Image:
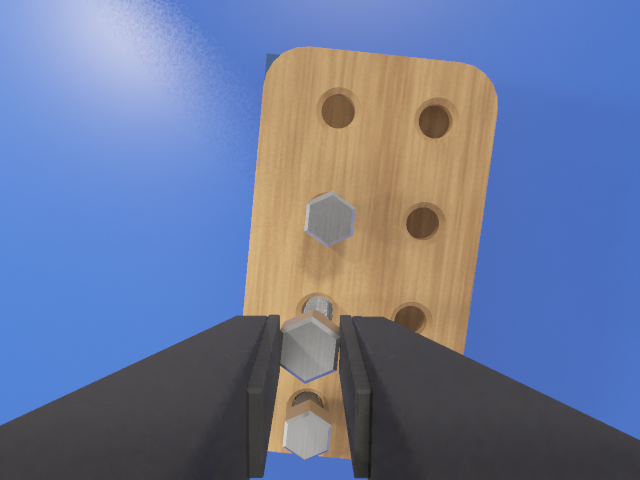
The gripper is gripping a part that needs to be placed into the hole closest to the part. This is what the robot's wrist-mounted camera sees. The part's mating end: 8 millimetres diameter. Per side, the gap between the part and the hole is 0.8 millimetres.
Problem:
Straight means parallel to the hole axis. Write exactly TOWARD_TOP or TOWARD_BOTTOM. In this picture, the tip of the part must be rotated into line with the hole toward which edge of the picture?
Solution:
TOWARD_TOP

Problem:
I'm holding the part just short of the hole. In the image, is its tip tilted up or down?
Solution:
Down

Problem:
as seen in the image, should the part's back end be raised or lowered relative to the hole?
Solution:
it should be lowered.

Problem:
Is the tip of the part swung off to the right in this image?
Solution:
Yes.

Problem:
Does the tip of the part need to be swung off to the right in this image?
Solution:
No.

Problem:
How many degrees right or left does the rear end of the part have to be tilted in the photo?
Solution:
4° right.

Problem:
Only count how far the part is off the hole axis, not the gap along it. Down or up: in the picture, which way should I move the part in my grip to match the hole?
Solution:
down
